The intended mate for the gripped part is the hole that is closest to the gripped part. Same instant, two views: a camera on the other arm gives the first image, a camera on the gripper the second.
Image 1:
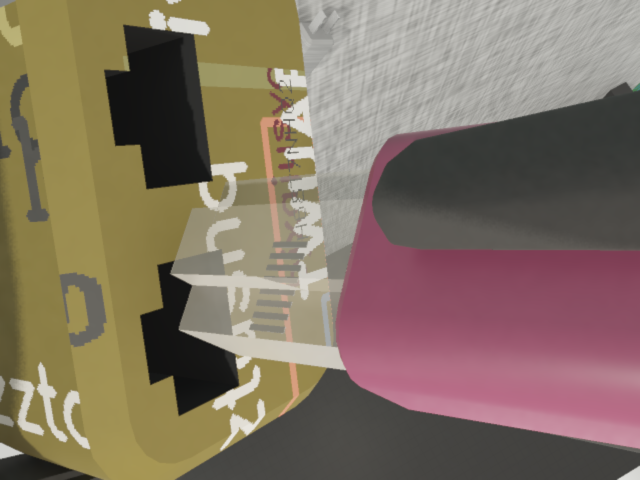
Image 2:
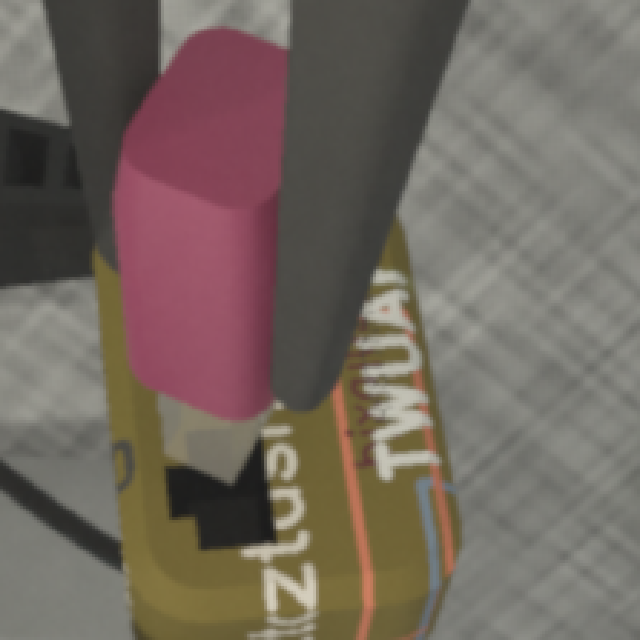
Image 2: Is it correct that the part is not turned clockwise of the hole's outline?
No
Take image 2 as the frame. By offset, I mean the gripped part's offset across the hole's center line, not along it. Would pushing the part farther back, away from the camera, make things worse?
Yes
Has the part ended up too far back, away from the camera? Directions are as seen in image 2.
Yes
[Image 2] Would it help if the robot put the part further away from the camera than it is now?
No
